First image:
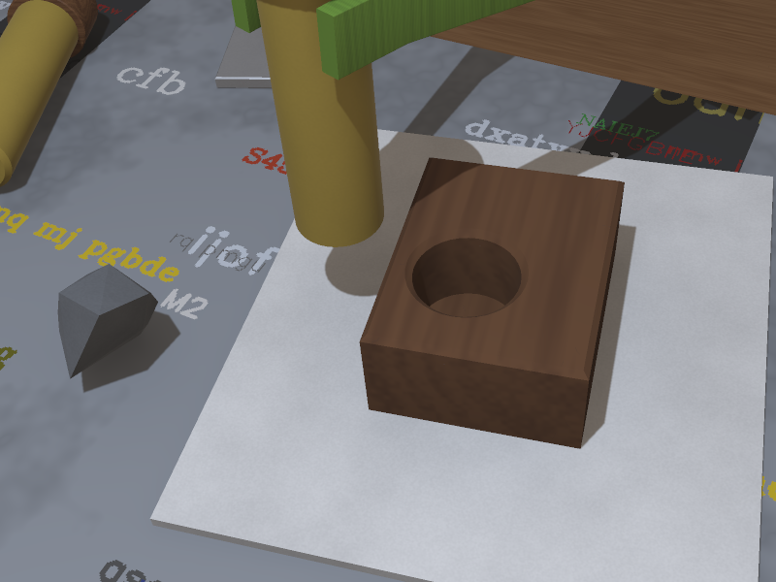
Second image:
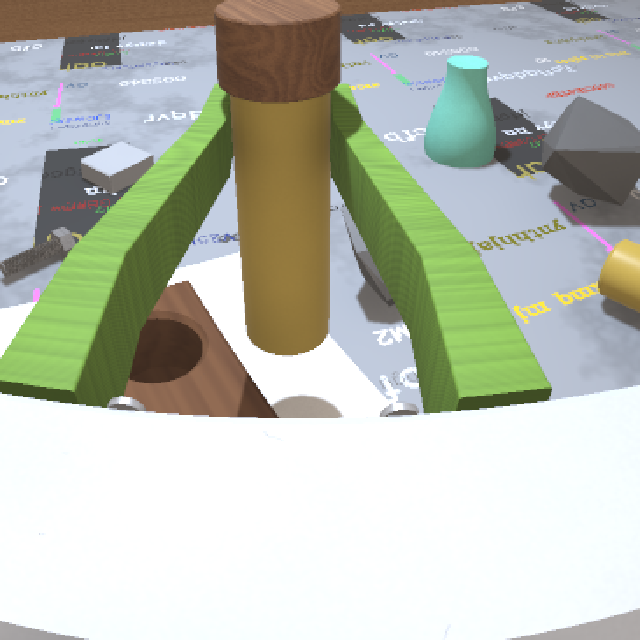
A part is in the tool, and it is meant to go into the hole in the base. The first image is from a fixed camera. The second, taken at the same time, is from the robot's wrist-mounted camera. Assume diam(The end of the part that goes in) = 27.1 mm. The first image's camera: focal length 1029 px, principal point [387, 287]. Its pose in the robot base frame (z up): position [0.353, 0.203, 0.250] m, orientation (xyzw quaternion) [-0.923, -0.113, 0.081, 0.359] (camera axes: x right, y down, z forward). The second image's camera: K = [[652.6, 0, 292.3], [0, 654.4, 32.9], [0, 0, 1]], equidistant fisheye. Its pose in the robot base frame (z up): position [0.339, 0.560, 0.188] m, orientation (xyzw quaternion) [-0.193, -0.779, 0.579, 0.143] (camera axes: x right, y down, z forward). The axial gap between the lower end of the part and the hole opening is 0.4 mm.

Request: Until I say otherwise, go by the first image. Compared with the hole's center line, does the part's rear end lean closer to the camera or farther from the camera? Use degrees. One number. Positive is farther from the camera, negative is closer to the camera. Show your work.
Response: If it were straight, the part would be seen about 47° from end-on
It's seen about 46° from end-on
Its rear end leans 47 - 46 = 1° closer to the camera, so its tip points farther from the camera
Final answer: -1

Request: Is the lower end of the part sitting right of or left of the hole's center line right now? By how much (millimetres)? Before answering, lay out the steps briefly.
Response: Tip at [340, 219], hole at [466, 271]
Gap along the axis ≈ 0.4 mm
Pushed straight in, it lands at [340, 220]
Its miss has a component of 121.4 px left
Scale that way ≈ 3.39 px/mm
Offset = 121.4 / 3.39 = 35.8 mm
Final answer: 35.8 mm left

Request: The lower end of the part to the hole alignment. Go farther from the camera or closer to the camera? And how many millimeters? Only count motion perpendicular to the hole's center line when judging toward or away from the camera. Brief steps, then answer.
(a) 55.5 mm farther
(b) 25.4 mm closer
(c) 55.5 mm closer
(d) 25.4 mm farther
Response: The first image: tip at [340, 219], hole at [466, 271]
The second image: tip at [287, 332], hole at [154, 345]
Let g be the gap along the axis, d the offset away from the first image's camera, and s the offset to the right in the first image
s ≈ -35.8 mm
In the first image it looks 16.3 mm out along the axis: 0.69 g + 0.72 d + 0.06 s = 16.3
In the second image it looks -2.7 mm out along the axis: 0.73 g - 0.59 d - 0.34 s = -2.7
Solving: g = 0.2 mm, d = 25.4 mm
Final answer: b

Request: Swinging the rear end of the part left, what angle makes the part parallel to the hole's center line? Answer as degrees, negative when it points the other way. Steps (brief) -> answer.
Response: Tip at [340, 219]
50 mm back along its center line: [322, 85]
If it were straight, that would be at [321, 83]
The difference has a component of 1.4 px right
At about 3.73 px/mm, that's 1.4 / 3.73 = 0.4 mm
Its rear end leans asin(0.4 / 50) = 0° that way
Final answer: 0
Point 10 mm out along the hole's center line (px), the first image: [465, 246]
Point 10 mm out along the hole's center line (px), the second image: [150, 322]
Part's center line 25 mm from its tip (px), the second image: [285, 273]
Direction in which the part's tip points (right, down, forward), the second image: [0.02, 0.96, 0.28]
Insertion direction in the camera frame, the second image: [0.00, 0.96, 0.29]
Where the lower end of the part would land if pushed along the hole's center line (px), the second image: [287, 332]
